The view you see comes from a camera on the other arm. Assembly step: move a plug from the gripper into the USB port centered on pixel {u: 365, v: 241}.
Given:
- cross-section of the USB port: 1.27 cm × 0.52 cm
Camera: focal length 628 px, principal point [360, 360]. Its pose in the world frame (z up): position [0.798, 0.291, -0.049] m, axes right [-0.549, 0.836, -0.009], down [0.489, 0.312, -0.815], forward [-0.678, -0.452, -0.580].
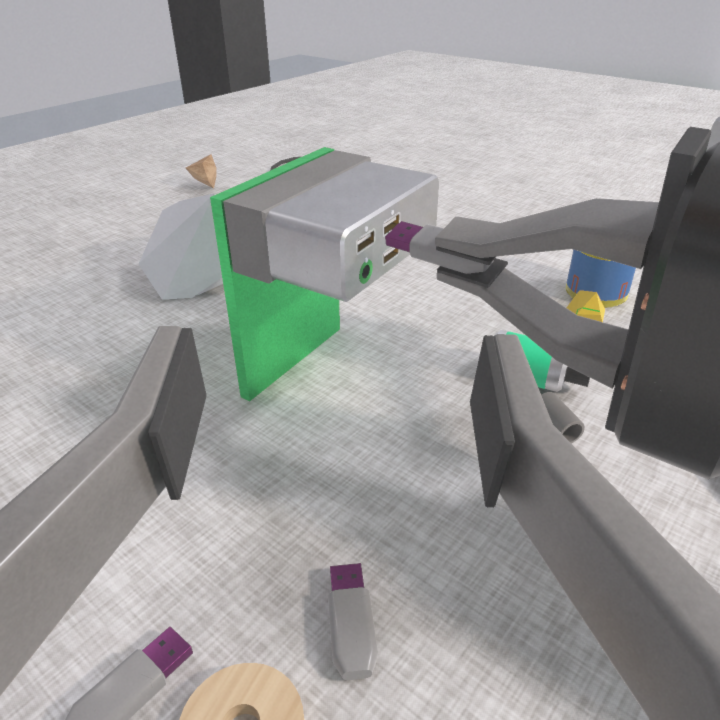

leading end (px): [393, 233]
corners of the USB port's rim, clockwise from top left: [357, 241], [374, 229], [374, 241], [357, 252]
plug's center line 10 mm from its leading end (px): [414, 239]
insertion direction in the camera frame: [-0.84, -0.31, 0.45]
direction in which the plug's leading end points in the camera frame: [-0.81, -0.34, 0.48]
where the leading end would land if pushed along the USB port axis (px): [368, 226]
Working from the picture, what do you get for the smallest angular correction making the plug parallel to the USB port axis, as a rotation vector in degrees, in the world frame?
[0, 0, 2]
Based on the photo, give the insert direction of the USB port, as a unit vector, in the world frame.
[0.00, -1.00, 0.00]
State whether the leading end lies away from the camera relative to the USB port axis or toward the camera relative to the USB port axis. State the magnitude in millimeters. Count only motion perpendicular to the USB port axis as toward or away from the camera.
1.1 mm toward
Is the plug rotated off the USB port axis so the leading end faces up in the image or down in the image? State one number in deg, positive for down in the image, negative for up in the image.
-1
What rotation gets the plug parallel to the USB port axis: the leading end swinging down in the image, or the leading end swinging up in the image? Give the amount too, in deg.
1° down
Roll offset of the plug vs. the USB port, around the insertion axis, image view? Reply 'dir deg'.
ccw 11
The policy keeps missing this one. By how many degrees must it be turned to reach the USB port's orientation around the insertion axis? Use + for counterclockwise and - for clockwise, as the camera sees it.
-11°
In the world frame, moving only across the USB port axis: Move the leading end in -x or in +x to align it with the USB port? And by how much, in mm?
1.9 mm +x
